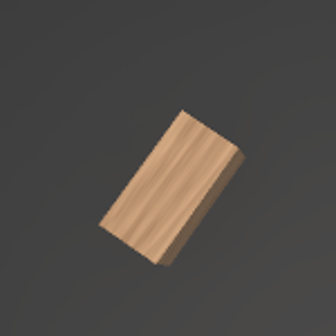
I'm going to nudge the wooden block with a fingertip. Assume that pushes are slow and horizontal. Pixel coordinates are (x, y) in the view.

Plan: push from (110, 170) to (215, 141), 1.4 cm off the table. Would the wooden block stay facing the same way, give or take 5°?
No.
